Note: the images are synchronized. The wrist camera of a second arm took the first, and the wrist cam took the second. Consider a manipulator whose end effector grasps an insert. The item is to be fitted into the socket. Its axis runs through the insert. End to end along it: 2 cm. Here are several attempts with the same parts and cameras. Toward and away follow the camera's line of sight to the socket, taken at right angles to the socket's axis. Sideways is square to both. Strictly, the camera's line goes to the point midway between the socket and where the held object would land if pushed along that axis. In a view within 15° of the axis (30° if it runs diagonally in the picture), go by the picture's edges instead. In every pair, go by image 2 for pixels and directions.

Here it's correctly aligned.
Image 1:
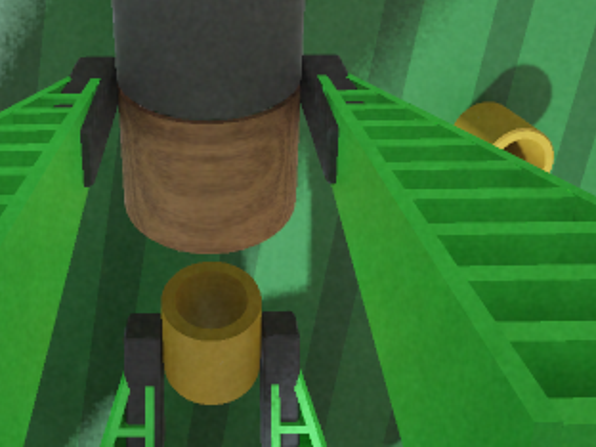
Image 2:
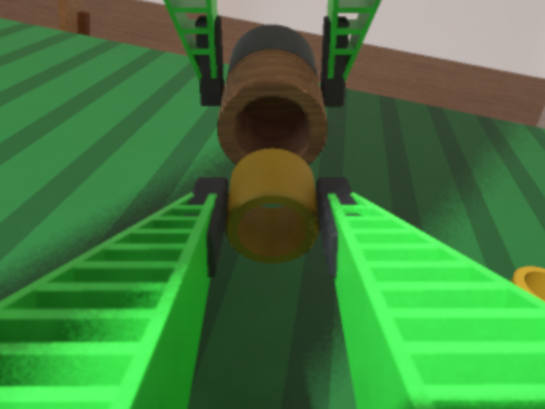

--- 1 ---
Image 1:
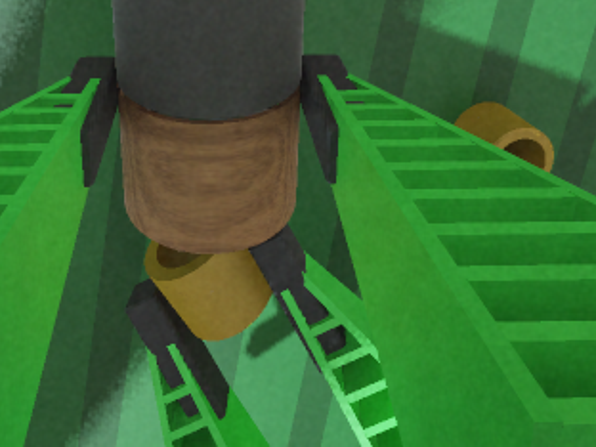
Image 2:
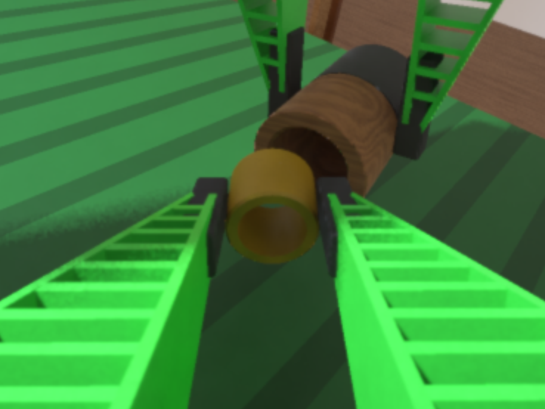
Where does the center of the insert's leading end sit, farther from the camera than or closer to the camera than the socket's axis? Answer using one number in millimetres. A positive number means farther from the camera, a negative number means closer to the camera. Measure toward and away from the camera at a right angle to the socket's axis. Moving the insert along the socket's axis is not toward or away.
2.9
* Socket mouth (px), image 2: (306, 167)
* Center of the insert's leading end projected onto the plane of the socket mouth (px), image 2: (291, 163)

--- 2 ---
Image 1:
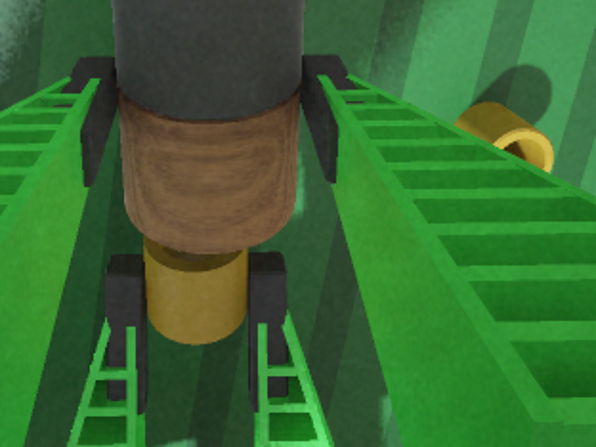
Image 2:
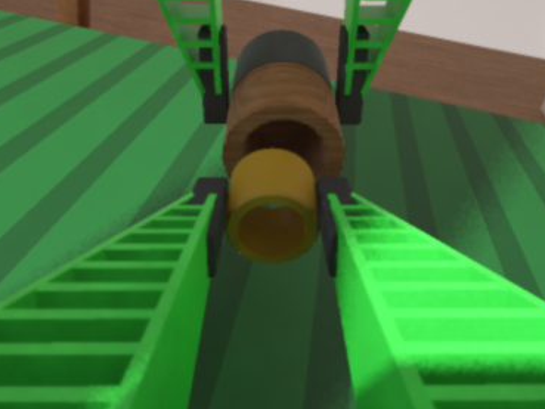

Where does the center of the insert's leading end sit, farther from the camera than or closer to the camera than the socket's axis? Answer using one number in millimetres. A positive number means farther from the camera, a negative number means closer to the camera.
0.7
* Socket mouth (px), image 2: (283, 157)
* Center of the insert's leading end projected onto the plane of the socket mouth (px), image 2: (272, 160)

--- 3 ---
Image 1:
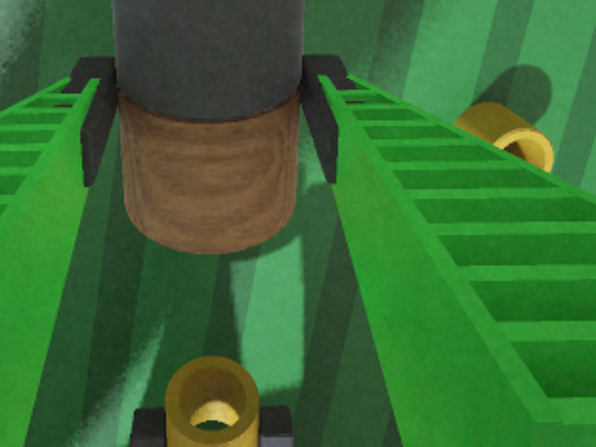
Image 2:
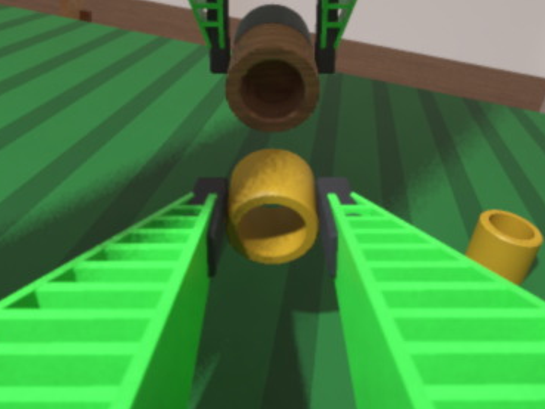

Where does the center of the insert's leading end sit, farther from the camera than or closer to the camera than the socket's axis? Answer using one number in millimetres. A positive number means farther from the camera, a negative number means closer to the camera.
0.0
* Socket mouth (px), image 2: (272, 91)
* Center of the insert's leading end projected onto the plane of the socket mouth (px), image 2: (272, 91)

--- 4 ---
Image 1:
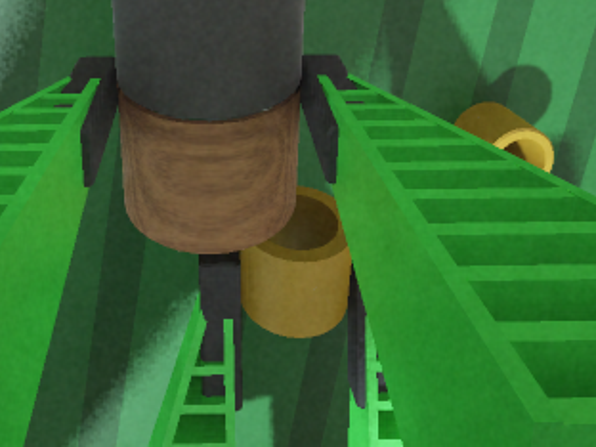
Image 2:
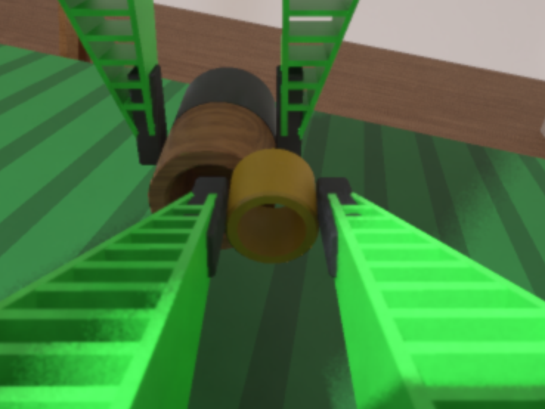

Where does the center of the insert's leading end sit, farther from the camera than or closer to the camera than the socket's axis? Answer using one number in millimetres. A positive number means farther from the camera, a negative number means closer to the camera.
-9.9
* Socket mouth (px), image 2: (211, 203)
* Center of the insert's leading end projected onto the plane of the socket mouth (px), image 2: (273, 181)

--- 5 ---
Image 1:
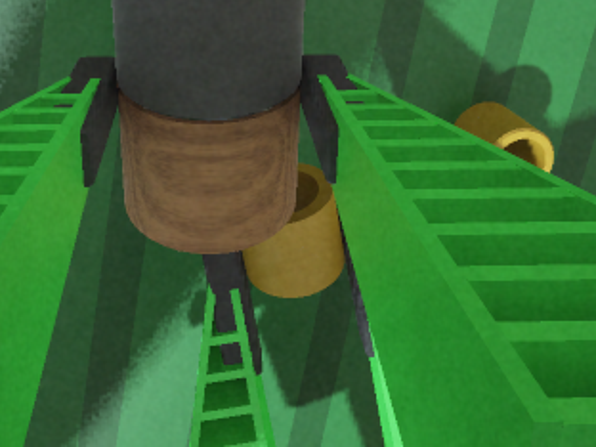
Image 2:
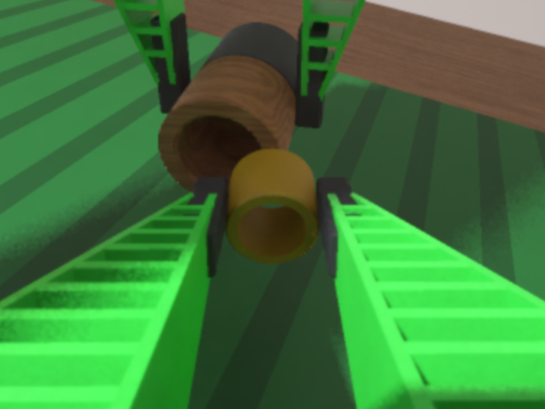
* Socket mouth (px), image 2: (218, 156)
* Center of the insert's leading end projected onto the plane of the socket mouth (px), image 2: (274, 176)
